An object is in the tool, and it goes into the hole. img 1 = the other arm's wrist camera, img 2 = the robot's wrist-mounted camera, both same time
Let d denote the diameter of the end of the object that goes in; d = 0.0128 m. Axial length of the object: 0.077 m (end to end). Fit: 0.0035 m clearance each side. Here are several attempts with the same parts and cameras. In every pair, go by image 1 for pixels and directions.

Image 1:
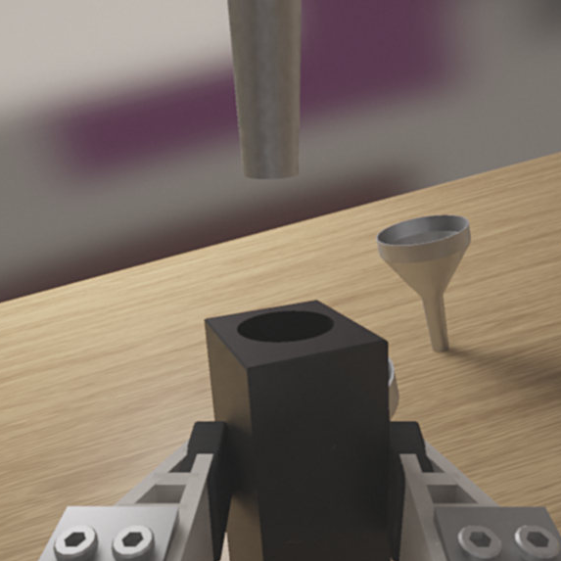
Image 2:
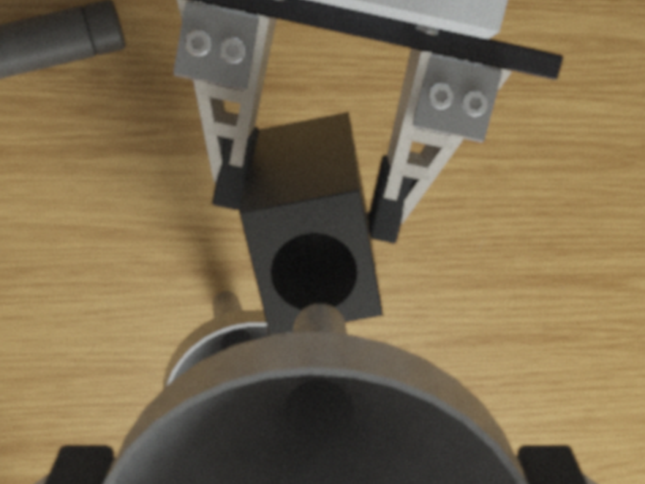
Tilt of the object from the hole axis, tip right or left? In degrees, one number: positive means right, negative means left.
-1.7
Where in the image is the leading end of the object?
(270, 174)
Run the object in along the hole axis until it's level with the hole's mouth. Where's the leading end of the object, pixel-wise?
(281, 328)
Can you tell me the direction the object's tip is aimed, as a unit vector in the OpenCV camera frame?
[0.02, 0.93, 0.37]

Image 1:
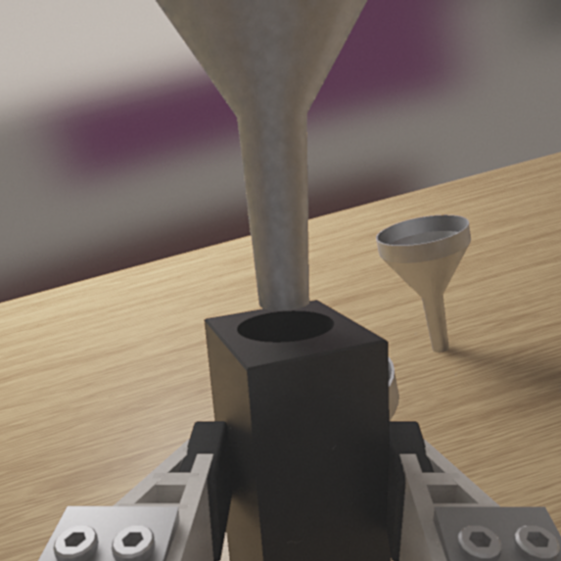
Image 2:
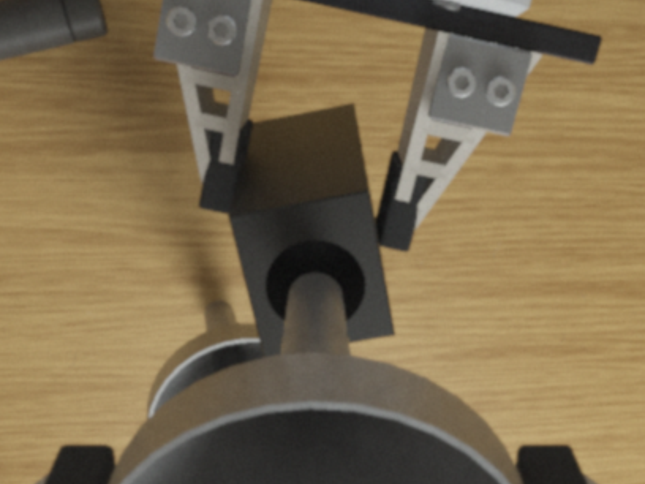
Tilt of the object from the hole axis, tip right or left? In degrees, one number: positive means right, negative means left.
0.0
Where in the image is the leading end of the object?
(284, 302)
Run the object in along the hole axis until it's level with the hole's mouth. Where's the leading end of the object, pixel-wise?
(285, 325)
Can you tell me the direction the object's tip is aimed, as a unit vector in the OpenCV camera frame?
[0.05, 0.96, 0.27]

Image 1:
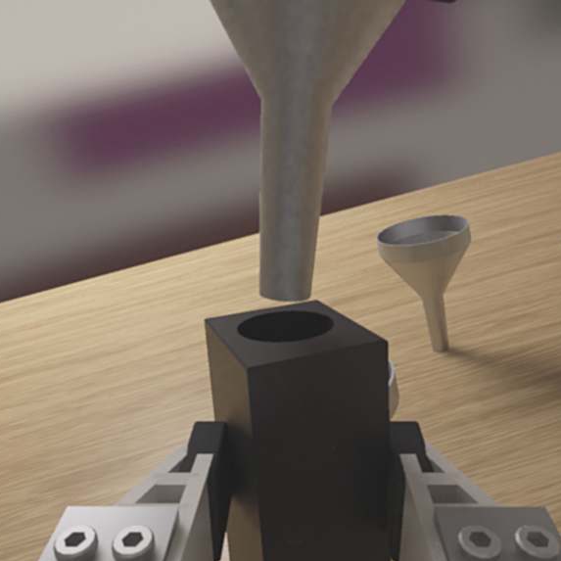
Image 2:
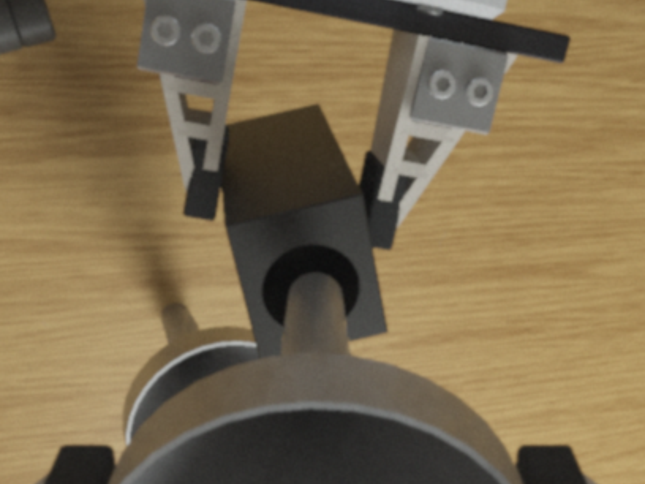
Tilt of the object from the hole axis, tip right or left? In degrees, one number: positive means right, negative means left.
-7.0
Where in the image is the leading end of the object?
(285, 294)
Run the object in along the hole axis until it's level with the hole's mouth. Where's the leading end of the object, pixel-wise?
(287, 328)
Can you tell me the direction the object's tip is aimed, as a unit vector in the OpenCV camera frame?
[-0.07, 0.96, 0.26]

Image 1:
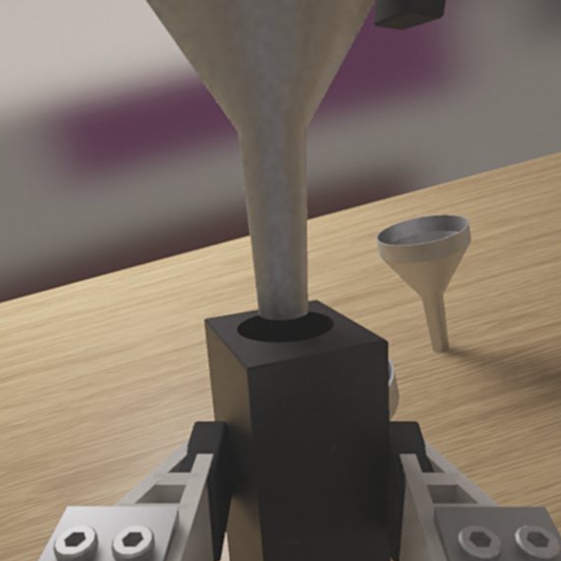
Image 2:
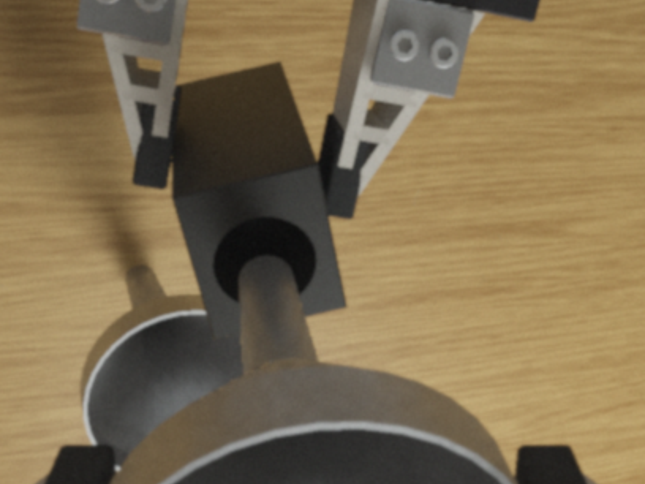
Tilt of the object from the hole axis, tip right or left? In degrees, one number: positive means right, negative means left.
-0.2
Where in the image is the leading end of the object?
(283, 312)
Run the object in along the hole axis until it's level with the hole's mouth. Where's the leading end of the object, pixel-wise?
(284, 321)
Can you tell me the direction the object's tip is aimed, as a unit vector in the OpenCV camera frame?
[0.05, 0.96, 0.27]
